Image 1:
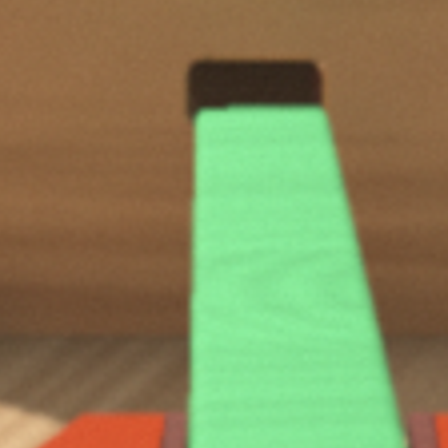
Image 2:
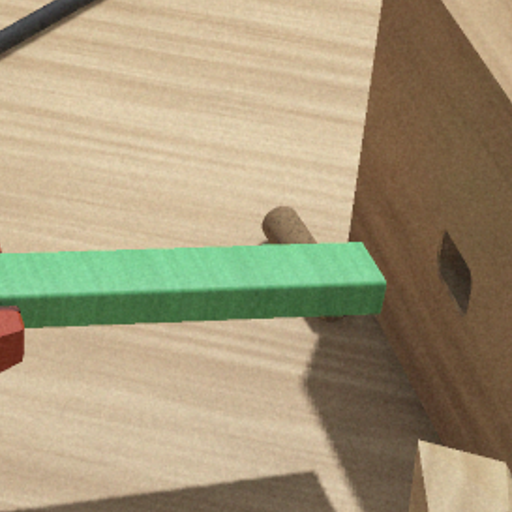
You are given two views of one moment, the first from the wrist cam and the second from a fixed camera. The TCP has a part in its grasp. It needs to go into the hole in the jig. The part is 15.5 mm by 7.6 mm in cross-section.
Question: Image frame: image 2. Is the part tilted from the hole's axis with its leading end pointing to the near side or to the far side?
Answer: far side
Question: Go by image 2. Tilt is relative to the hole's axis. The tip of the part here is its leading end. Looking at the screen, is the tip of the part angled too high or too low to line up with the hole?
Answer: Too low
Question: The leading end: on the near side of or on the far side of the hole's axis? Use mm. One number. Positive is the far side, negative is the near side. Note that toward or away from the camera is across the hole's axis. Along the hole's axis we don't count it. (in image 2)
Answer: -1.4
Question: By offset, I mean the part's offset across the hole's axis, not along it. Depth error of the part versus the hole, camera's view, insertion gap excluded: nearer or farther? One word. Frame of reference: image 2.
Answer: nearer
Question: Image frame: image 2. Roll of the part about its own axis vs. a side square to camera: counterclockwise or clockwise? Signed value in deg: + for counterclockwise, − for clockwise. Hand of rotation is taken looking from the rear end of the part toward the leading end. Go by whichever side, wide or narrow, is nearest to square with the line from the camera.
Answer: -33
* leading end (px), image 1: (262, 139)
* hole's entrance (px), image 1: (254, 95)
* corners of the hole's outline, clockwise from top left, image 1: (186, 59), (323, 60), (322, 130), (186, 130)
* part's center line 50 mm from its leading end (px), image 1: (281, 323)
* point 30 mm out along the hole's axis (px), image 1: (252, 191)
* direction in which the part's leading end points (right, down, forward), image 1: [-0.06, -0.15, 0.99]
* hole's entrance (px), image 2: (453, 272)
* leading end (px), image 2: (369, 277)
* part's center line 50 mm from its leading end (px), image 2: (116, 287)
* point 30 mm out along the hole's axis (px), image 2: (302, 283)
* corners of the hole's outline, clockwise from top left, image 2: (442, 226), (472, 276), (464, 319), (435, 269)
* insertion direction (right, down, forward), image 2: [0.98, -0.08, 0.19]
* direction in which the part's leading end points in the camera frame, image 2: [0.96, -0.06, 0.26]
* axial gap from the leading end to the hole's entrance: 17.2 mm
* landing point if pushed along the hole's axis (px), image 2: (455, 271)
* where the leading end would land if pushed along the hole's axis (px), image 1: (263, 88)
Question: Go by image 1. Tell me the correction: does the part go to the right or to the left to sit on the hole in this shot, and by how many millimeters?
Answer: To the left, 1.0 millimeters
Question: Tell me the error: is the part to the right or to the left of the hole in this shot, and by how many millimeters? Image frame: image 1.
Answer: To the right, 1.0 millimeters
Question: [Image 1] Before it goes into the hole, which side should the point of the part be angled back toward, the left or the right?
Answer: It should be angled back toward the right.
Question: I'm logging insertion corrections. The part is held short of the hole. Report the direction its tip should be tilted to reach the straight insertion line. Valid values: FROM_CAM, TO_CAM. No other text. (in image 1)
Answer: TO_CAM
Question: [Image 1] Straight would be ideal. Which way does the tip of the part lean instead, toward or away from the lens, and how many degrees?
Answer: Away from the lens, 4°
